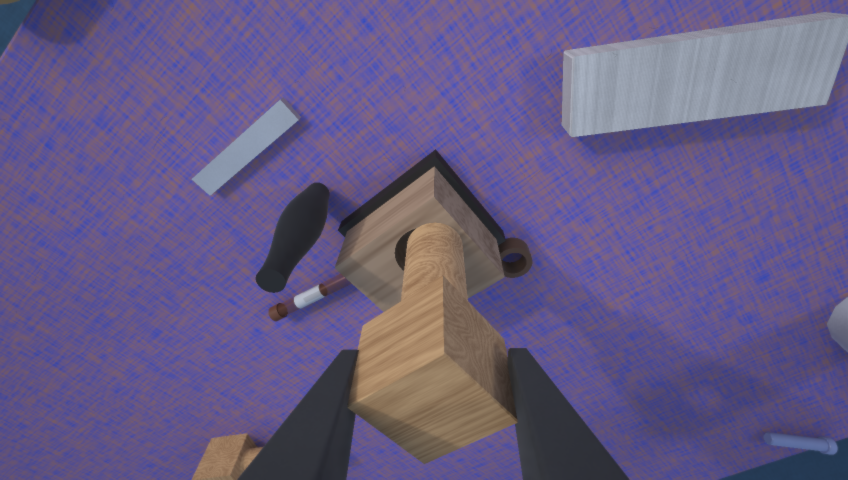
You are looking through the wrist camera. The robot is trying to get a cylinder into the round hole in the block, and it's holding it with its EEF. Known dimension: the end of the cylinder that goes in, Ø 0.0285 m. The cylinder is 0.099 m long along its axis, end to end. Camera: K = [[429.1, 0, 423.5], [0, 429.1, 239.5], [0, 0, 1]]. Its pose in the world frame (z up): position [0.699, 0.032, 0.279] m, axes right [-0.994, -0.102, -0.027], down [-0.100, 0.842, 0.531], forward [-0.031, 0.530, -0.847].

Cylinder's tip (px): (434, 246)
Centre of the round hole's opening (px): (425, 254)
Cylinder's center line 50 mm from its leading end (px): (434, 311)
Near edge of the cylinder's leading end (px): (435, 222)
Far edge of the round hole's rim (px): (425, 279)
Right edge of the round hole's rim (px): (457, 255)
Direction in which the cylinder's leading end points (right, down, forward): [0.03, -0.52, 0.85]
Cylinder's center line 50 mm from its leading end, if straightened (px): (434, 312)
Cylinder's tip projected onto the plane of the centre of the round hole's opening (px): (434, 244)

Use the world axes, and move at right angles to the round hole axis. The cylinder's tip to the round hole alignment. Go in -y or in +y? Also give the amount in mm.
+y, 6.4 mm

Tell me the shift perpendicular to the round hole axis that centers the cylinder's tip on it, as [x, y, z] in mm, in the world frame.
[4.0, 6.4, 0.0]

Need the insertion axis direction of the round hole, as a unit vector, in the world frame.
[0.00, 0.00, -1.00]

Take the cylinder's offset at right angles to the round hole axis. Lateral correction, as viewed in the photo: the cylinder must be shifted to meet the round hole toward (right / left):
Left

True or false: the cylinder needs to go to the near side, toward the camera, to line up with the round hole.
False

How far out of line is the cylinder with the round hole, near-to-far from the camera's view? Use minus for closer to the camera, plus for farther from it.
-6.1 mm

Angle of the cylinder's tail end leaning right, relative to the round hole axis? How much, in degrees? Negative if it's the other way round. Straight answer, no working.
0

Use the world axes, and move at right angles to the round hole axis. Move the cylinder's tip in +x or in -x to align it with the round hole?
+x
